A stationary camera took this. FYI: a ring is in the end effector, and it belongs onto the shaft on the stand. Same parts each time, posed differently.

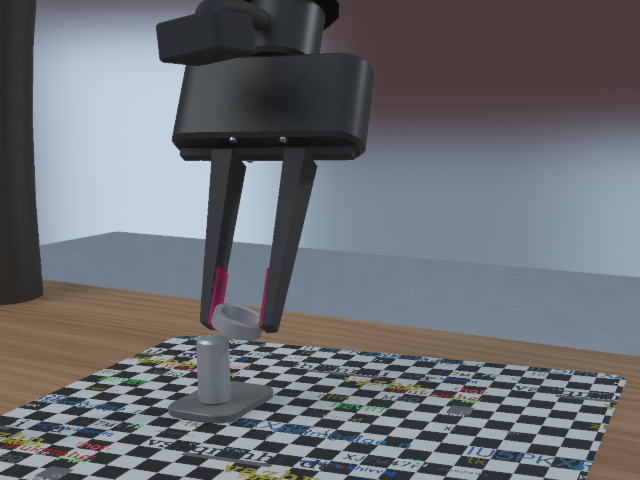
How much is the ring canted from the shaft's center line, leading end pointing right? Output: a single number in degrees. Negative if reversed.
-18

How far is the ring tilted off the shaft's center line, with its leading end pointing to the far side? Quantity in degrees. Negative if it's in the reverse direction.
10

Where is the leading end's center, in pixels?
(235, 328)

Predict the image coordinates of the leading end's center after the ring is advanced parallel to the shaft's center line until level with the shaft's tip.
(236, 339)

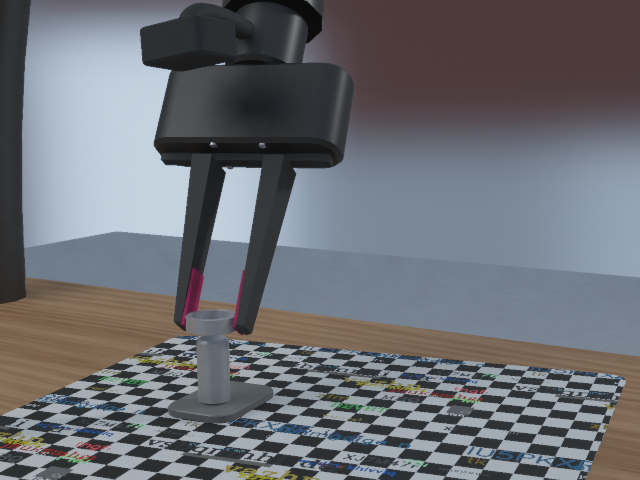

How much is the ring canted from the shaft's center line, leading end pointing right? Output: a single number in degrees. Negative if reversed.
0

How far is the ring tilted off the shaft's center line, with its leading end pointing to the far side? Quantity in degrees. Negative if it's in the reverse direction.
0

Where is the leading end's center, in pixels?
(212, 329)

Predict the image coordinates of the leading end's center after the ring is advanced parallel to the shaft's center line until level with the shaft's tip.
(212, 338)

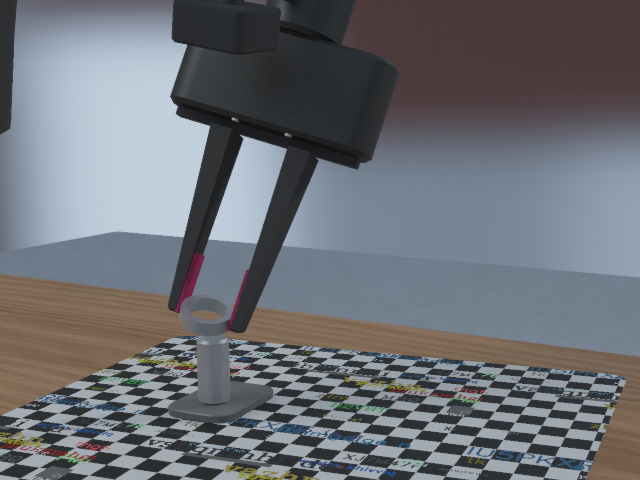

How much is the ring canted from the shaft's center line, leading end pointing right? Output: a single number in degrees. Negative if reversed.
-8

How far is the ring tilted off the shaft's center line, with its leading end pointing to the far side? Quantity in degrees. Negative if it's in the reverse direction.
21

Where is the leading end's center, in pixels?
(205, 321)

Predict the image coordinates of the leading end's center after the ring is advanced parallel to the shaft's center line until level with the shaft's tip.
(206, 343)

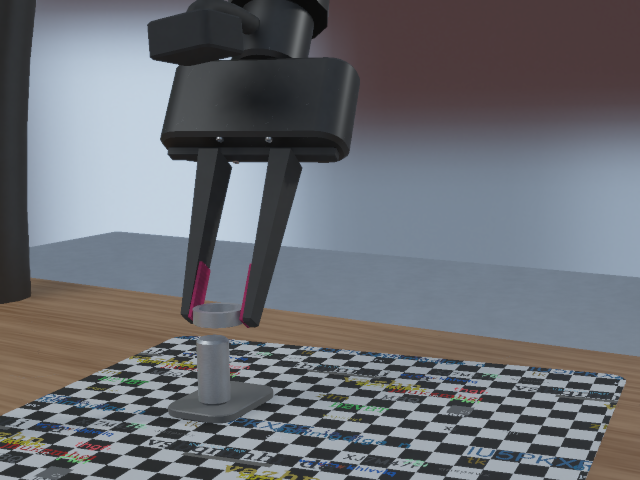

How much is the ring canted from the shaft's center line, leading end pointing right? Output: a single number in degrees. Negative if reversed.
0

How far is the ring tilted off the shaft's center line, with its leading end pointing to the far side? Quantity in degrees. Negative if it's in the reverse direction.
0

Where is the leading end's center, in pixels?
(219, 322)

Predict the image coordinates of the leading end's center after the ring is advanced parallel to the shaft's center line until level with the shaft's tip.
(219, 336)

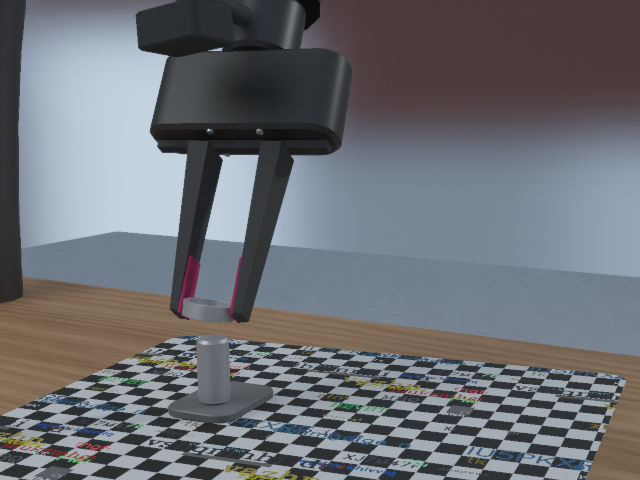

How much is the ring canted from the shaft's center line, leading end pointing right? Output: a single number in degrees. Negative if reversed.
-9

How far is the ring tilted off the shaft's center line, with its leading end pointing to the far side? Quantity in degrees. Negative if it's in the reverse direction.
-3

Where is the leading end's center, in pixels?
(207, 317)

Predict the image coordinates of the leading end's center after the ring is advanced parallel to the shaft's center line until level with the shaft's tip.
(208, 340)

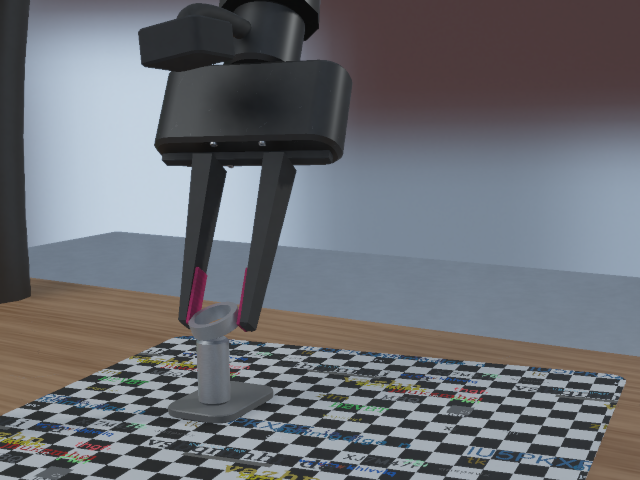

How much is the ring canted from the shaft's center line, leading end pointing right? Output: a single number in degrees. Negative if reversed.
18

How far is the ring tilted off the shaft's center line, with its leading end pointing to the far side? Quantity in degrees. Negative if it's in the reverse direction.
11

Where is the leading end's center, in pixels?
(217, 327)

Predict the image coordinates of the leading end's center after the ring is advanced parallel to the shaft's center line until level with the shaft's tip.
(218, 336)

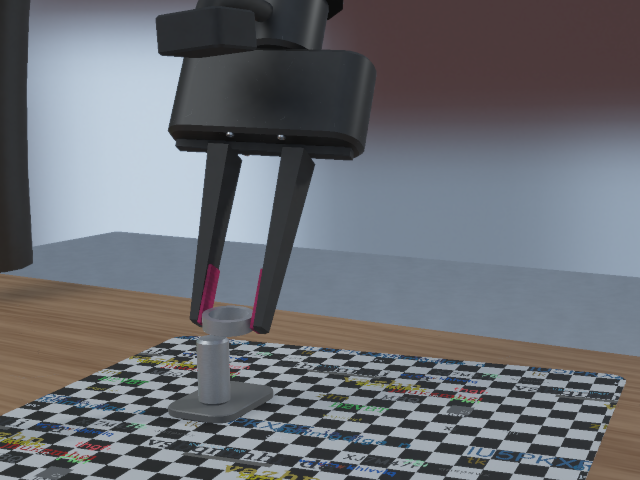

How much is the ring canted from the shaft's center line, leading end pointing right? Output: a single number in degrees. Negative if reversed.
0

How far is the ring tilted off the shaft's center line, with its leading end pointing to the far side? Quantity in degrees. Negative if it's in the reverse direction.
6

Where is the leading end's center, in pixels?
(228, 328)

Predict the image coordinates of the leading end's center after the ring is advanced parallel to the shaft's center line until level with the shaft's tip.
(229, 341)
